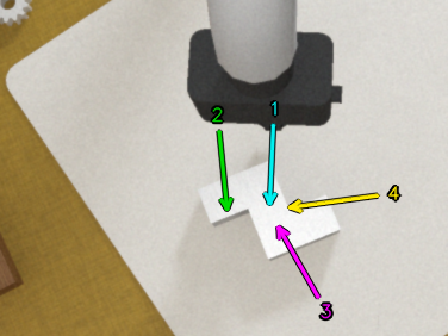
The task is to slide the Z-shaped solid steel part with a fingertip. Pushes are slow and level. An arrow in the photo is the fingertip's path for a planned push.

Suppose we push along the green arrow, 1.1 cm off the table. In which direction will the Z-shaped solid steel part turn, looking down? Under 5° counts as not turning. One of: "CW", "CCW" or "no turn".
CCW
